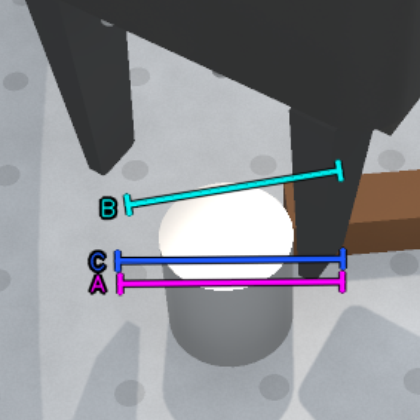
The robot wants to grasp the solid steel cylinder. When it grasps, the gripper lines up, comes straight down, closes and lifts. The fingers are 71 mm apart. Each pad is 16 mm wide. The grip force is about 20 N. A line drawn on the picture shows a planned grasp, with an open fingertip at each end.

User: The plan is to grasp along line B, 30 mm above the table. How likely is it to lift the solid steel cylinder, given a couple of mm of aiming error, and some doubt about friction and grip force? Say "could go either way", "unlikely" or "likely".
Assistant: unlikely
